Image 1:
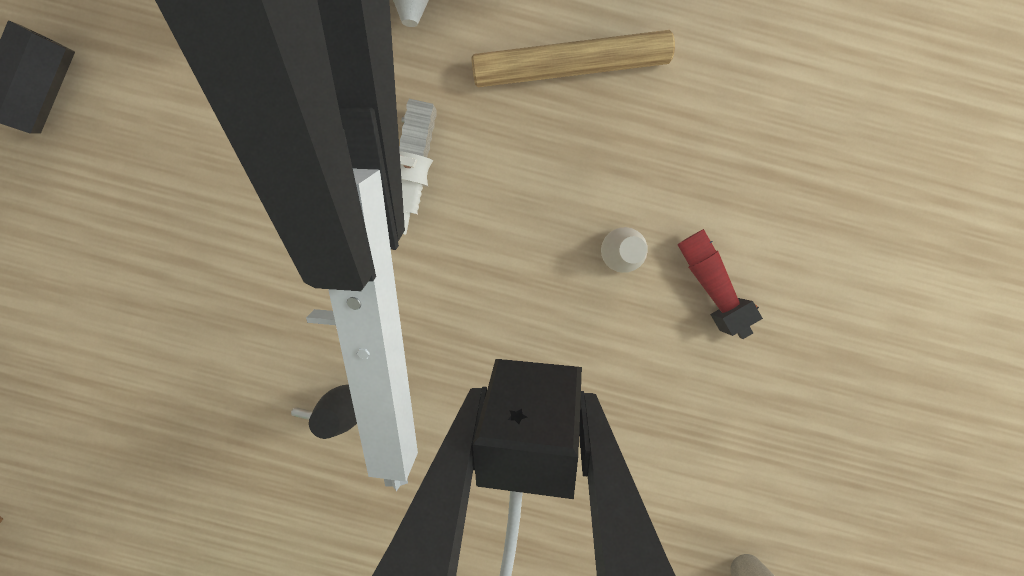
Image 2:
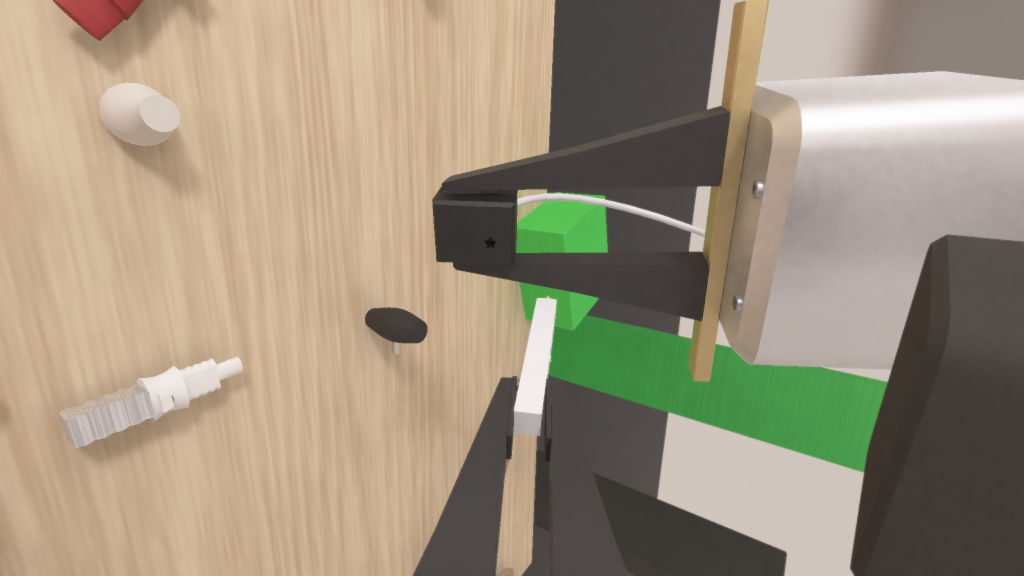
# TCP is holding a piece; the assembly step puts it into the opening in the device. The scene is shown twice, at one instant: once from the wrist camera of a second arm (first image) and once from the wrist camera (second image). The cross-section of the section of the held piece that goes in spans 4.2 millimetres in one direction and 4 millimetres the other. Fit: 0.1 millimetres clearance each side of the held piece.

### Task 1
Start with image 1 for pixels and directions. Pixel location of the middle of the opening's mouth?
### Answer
[517, 416]
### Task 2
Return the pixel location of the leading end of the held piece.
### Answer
[396, 482]
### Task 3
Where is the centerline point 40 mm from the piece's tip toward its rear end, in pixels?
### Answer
[365, 301]
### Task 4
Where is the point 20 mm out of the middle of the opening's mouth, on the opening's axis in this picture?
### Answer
[516, 347]
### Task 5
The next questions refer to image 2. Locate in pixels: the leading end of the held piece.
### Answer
[547, 300]
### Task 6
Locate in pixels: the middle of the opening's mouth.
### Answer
[490, 243]
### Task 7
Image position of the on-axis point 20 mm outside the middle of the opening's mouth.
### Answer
[483, 270]
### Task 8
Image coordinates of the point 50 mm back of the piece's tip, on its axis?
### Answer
[531, 398]
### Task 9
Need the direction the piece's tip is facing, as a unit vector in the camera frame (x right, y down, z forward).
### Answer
[0.14, -0.47, 0.87]
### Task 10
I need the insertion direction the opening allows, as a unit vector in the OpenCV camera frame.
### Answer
[0.06, -0.48, 0.88]
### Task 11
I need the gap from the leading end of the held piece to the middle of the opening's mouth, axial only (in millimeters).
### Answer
0.9 mm
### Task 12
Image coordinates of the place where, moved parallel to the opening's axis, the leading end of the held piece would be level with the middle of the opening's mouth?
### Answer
[547, 299]
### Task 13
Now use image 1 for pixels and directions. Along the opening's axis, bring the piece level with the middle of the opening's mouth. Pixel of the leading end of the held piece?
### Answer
[397, 484]
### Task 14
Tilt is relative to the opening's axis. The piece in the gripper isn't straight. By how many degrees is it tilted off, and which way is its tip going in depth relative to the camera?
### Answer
4.5°, tip toward the camera
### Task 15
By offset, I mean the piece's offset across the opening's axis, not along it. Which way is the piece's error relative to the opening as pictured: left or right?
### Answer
Left
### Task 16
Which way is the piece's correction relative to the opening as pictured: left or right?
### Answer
Right
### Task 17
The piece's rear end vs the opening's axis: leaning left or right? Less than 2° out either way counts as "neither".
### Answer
neither
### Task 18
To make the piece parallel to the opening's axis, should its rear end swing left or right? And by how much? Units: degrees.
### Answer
left, 1.5°
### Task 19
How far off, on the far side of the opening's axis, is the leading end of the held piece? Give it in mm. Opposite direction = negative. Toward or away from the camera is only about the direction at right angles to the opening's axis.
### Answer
-12.3
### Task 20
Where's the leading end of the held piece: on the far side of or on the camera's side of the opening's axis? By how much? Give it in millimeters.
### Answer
camera's side, 12.3 mm
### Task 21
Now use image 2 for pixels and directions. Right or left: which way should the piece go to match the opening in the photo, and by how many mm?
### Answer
Left, 21.4 mm
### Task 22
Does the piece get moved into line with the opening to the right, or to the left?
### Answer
left
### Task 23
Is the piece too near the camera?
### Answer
No
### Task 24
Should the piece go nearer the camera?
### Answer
Yes
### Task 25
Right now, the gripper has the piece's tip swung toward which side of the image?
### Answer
Right
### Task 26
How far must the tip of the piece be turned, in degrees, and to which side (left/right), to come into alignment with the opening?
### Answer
4.7 degrees, left
